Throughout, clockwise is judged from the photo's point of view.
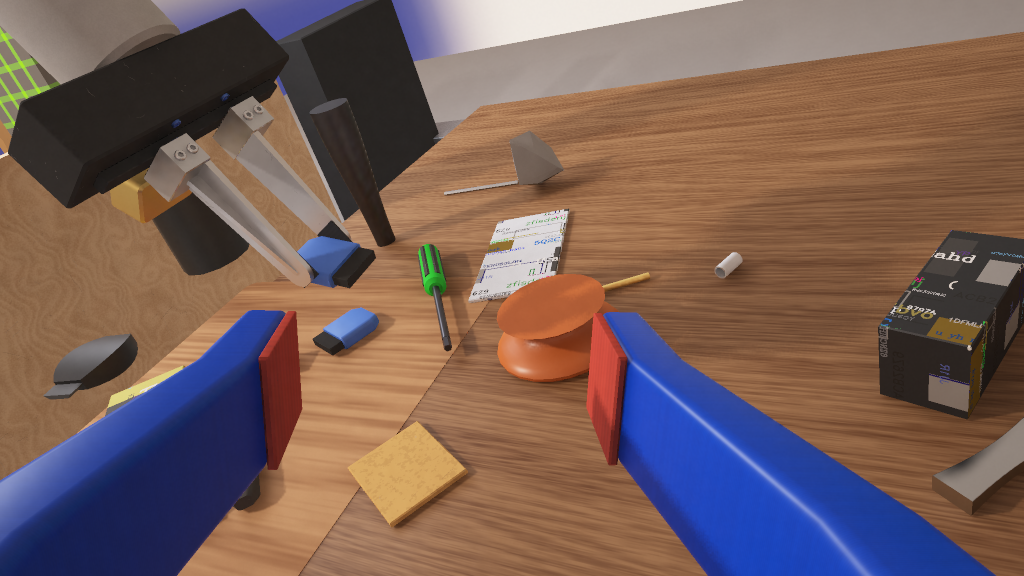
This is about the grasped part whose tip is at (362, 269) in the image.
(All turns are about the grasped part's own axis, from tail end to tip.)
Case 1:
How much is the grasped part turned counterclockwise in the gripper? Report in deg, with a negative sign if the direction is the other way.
5.2
